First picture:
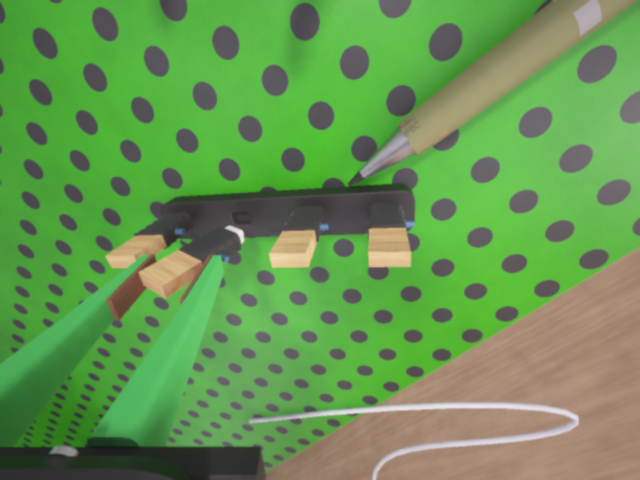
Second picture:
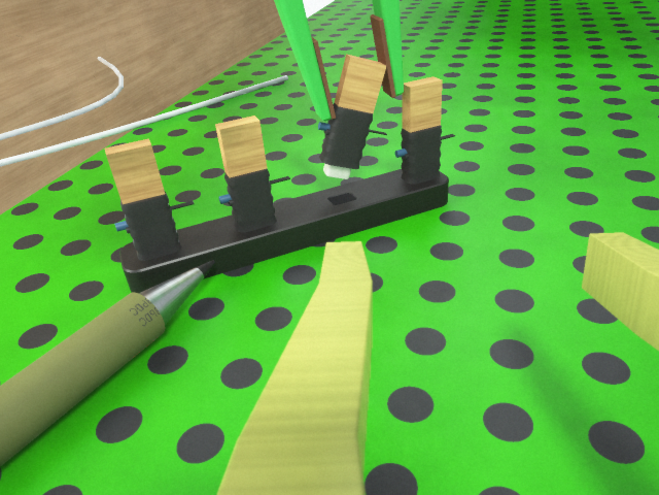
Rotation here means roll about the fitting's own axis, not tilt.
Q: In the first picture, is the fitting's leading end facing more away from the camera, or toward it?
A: away
